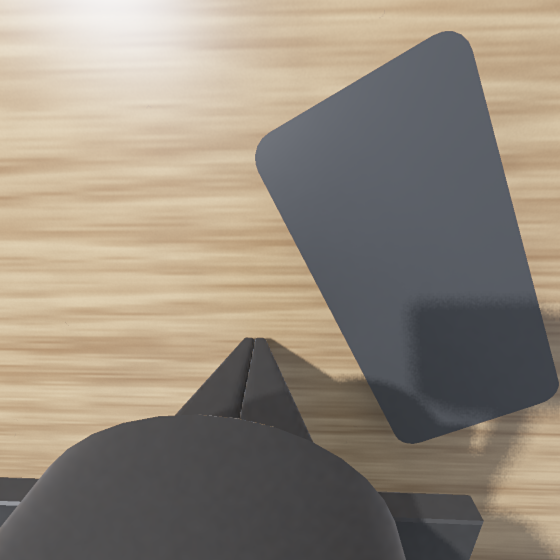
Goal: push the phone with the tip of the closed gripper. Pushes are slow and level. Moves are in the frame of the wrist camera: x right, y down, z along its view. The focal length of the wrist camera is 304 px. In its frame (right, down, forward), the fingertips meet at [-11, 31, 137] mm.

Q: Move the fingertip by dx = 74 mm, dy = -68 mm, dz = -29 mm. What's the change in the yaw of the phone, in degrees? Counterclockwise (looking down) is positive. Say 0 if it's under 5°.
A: -42
